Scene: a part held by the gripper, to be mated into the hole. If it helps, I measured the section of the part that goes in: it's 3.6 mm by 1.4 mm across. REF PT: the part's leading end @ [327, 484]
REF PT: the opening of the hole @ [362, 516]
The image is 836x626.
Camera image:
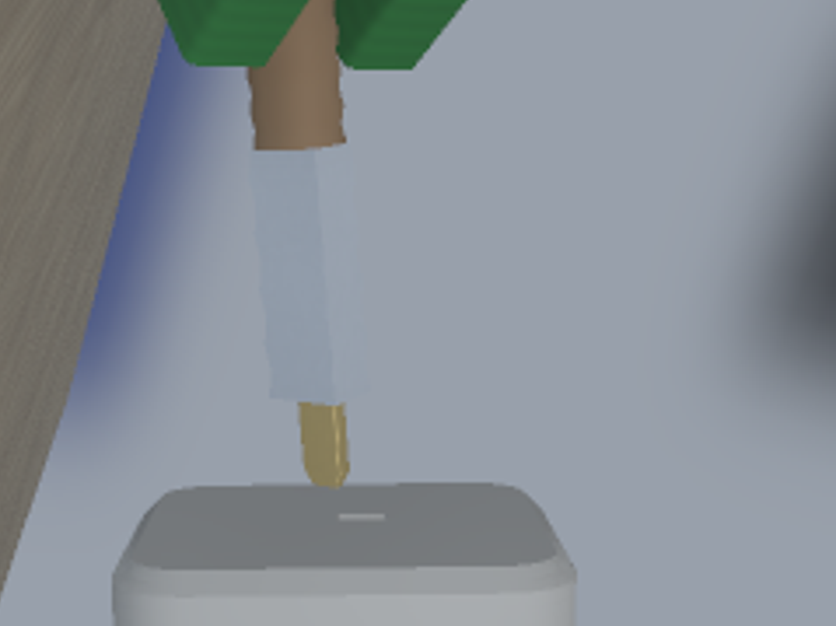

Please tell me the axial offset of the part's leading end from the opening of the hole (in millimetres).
3.3 mm
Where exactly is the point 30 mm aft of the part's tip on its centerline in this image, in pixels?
[294, 86]
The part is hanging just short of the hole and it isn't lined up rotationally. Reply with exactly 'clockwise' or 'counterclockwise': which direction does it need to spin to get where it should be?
counterclockwise
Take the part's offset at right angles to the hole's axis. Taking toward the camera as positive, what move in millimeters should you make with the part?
-2.8 mm
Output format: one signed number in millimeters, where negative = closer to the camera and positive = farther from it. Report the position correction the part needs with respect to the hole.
2.8
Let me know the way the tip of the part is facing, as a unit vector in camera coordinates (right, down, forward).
[0.08, 0.94, 0.32]
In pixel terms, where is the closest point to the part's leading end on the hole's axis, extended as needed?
[361, 476]
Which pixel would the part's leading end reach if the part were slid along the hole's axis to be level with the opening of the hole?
[328, 525]
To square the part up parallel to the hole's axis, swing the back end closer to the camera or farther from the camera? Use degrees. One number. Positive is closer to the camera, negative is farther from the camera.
-6.1
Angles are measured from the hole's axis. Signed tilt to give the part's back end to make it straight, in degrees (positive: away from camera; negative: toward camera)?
+6.1°
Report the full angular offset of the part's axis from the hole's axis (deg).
7.1°
